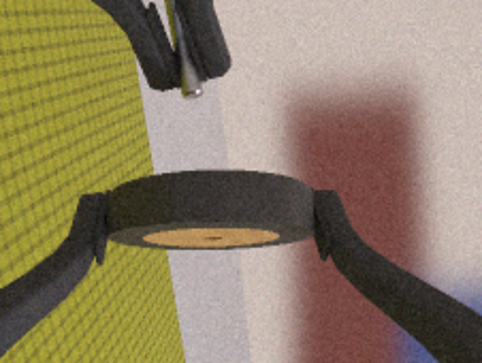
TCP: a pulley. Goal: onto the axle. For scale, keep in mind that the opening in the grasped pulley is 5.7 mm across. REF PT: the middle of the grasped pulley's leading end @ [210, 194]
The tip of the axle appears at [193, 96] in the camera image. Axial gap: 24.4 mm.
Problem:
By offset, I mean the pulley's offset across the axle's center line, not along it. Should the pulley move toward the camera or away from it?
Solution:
toward
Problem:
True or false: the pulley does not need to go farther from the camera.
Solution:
True
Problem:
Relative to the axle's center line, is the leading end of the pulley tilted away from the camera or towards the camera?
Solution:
away
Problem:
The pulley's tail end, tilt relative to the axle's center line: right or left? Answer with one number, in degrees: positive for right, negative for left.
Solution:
-9
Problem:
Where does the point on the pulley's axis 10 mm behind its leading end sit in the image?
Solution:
[211, 235]
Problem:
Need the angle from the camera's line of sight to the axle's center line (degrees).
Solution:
72
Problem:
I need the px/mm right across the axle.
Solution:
4.0
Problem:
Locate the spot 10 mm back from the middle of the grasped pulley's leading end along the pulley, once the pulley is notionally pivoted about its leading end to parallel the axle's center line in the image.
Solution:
[217, 235]
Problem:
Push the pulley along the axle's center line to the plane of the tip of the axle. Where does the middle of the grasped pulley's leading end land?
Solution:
[193, 101]
